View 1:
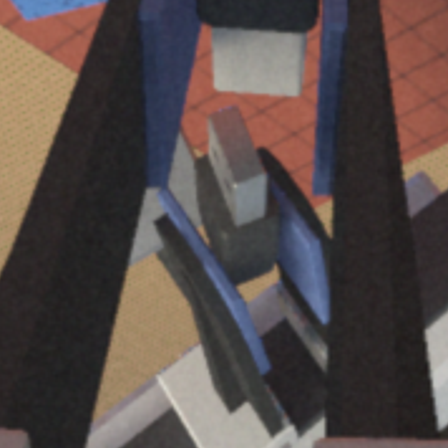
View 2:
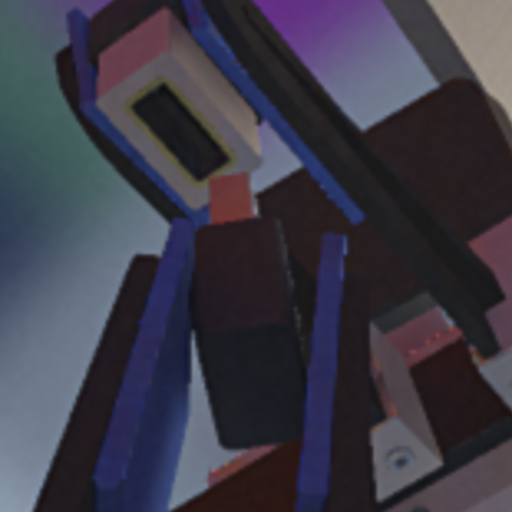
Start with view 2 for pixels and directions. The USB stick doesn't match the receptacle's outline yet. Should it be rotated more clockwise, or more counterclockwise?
It should be rotated more counterclockwise.
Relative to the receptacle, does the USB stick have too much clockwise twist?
Yes.
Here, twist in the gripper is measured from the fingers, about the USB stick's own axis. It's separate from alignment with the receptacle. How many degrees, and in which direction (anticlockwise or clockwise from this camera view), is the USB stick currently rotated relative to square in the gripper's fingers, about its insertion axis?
13°, anticlockwise
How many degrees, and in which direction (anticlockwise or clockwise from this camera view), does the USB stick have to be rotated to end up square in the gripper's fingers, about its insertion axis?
13°, clockwise
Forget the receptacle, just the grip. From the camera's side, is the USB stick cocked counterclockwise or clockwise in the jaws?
counterclockwise
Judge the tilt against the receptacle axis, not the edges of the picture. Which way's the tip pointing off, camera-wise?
Away from the camera.
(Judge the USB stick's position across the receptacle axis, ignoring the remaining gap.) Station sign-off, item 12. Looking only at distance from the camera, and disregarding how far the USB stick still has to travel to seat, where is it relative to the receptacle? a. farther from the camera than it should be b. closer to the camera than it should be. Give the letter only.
a
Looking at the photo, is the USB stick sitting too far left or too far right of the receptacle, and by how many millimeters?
Too far right, 5.4 mm
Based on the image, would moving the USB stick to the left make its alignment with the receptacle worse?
No
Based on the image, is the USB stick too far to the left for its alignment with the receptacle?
No
